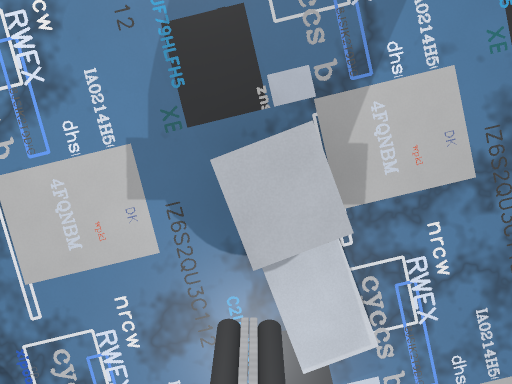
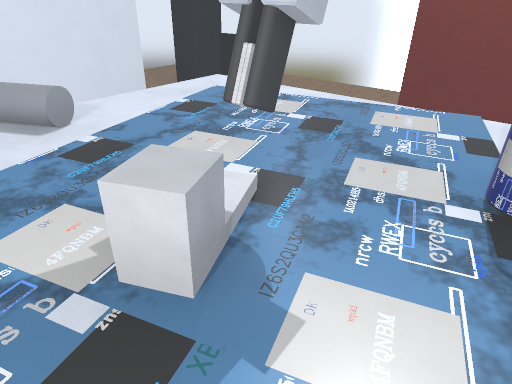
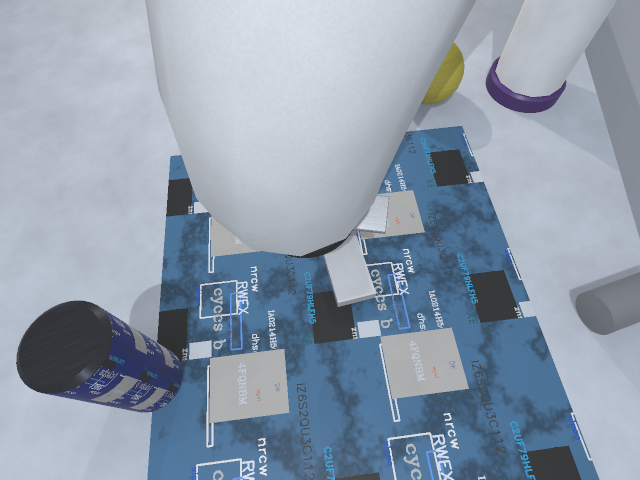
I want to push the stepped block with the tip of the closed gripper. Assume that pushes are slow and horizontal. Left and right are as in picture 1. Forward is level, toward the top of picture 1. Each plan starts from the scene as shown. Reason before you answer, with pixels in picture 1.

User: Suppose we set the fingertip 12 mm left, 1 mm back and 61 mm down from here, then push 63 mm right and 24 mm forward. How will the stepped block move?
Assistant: Center of mass: (288, 220)
Path: (224, 281) to (363, 229)
Looking along the push, its line passes 18 mm right of the center of mass.
Pushing on the right turns it counterclockwise.
Answer: It slides, and turns counterclockwise by about 65° (seen from above).

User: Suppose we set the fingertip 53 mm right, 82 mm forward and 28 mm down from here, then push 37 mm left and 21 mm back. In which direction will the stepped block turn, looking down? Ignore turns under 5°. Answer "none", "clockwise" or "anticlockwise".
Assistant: Center of mass: (288, 220)
Path: (398, 82) to (293, 140)
Looking along the push, its line passes 28 mm right of the center of mass.
Pushing on the right turns it counterclockwise.
Answer: anticlockwise

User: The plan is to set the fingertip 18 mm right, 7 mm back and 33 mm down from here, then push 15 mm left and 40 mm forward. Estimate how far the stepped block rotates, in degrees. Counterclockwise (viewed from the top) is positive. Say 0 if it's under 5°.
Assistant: Center of mass: (288, 220)
Path: (296, 320) to (256, 218)
Looking along the push, its line passes 11 mm left of the center of mass.
Pushing on the left turns it clockwise.
Answer: -25

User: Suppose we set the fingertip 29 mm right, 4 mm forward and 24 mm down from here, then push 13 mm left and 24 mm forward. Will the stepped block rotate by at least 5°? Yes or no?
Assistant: Center of mass: (288, 220)
Path: (328, 301) to (294, 236)
Looking along the push, its line passes 1 mm left of the center of mass.
That leaves almost no lever to turn it.
Answer: No

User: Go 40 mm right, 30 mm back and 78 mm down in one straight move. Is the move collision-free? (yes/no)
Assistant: Path of the gripper's tip: (248, 343) to (329, 327)
Height above the table: 69 mm to -9 mm
After 64 mm, a finger hits the stepped block at (306, 347).
Answer: no
